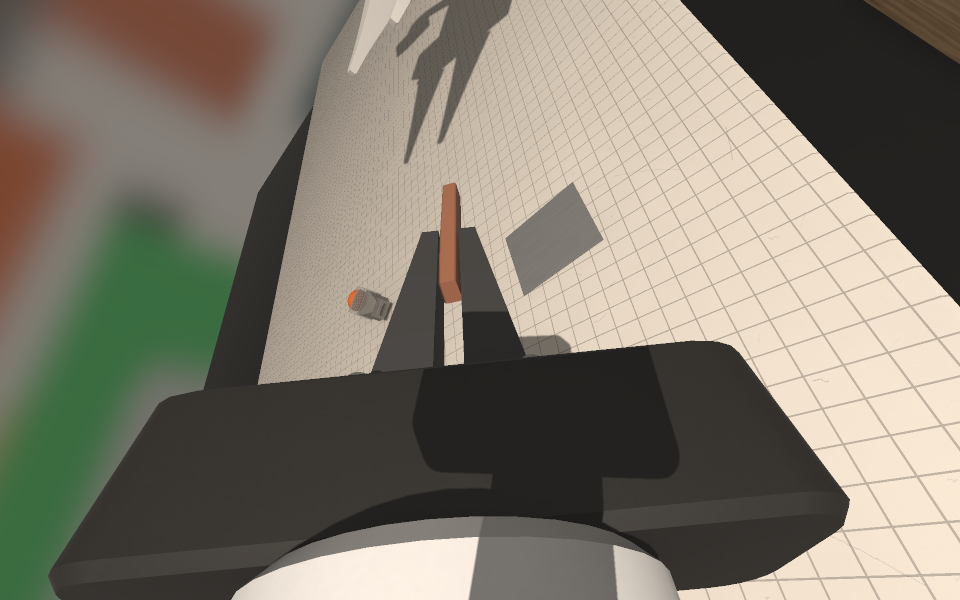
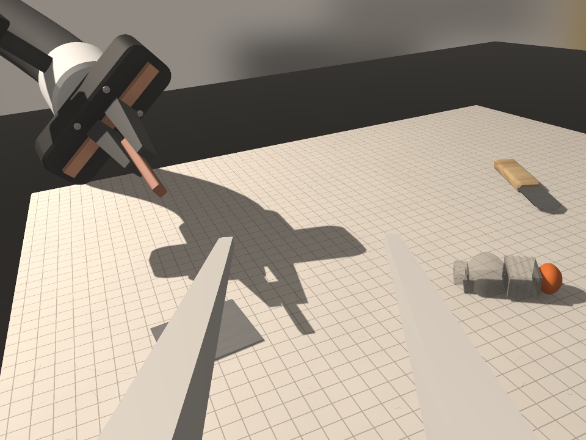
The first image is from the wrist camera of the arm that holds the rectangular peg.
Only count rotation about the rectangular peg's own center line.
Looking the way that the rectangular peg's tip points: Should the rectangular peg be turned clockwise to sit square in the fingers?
Yes
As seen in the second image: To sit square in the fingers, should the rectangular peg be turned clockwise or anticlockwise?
Anticlockwise
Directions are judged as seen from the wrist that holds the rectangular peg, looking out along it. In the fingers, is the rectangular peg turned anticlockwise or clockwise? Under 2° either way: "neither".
Anticlockwise
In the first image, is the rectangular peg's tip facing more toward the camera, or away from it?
Away
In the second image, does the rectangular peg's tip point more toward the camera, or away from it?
Toward
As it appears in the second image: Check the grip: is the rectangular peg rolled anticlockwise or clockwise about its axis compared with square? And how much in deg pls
9.7° clockwise
